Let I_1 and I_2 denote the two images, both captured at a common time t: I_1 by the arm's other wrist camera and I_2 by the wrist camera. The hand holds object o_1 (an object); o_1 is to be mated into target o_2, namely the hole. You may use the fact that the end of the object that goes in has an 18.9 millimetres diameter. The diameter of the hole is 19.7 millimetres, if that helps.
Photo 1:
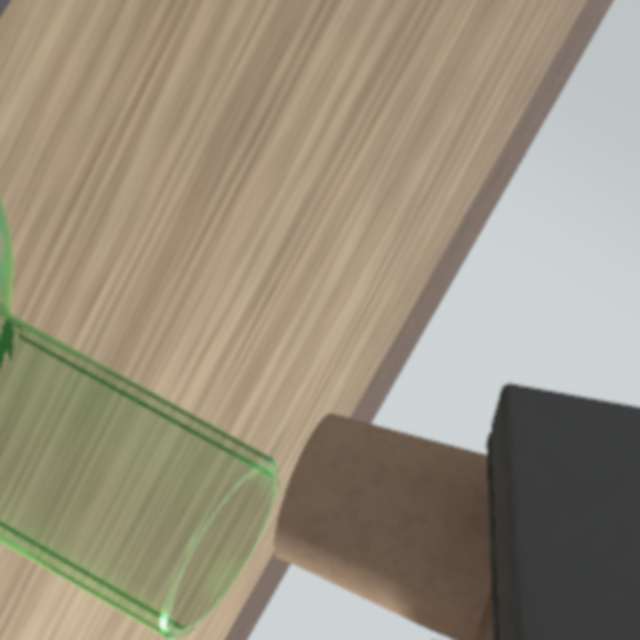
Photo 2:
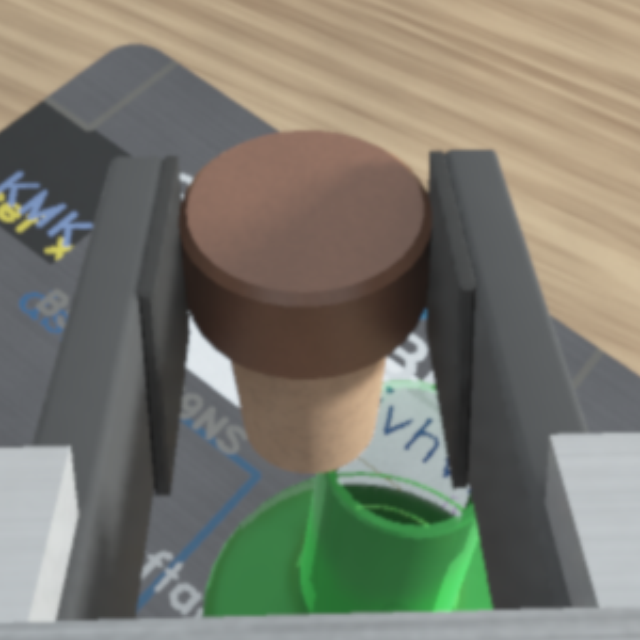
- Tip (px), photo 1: (306, 485)
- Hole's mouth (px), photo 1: (225, 549)
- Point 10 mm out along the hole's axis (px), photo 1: (303, 593)
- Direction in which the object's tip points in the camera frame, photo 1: [-0.93, -0.34, 0.10]
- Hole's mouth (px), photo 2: (410, 454)
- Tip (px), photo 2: (309, 419)
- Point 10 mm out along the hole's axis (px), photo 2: (422, 411)
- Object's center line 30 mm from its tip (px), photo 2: (306, 243)
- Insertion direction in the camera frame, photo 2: [-0.08, 0.63, 0.78]
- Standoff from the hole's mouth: 6 mm
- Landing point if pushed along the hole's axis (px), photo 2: (305, 447)
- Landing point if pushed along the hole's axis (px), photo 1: (252, 456)

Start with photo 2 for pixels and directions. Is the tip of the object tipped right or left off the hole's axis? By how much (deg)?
Right, 6°

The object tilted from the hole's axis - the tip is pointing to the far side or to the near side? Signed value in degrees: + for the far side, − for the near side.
-6
